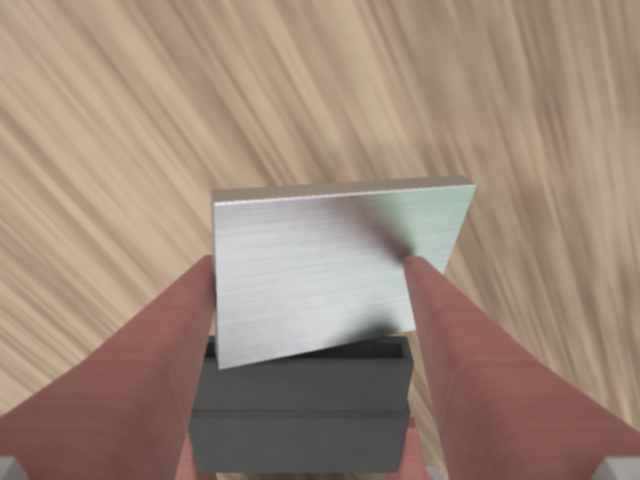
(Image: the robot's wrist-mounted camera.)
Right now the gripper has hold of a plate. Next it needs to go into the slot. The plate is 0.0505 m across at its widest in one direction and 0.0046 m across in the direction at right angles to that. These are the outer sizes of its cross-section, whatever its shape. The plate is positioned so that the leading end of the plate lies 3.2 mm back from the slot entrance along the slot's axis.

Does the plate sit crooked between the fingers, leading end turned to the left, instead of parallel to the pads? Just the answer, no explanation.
yes
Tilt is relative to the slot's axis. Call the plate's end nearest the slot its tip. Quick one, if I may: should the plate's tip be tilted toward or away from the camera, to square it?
Toward
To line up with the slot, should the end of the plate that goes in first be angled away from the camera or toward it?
toward
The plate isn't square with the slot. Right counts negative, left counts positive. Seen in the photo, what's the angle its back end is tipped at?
-6.0°
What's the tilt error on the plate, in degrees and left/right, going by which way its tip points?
6.0° left
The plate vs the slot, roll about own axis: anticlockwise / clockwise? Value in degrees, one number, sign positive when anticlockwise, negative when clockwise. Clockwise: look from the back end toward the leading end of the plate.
+19.4
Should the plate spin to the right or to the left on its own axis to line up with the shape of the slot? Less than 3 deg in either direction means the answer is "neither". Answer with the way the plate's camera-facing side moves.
left
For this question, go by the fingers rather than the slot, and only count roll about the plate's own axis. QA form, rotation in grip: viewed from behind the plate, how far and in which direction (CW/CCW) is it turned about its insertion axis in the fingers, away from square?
19.3° CCW
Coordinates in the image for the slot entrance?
[296, 348]
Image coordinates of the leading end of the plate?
[326, 340]
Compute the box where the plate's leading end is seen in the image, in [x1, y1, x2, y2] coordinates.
[215, 315, 422, 370]
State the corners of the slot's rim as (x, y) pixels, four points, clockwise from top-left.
[193, 340], [400, 341], [404, 357], [187, 356]
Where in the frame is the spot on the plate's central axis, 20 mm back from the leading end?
[338, 275]
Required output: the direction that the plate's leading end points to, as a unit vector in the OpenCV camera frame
[-0.12, 0.81, 0.57]
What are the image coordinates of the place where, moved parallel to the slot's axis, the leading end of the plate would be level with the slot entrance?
[326, 349]
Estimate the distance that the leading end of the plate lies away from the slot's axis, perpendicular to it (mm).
7.0
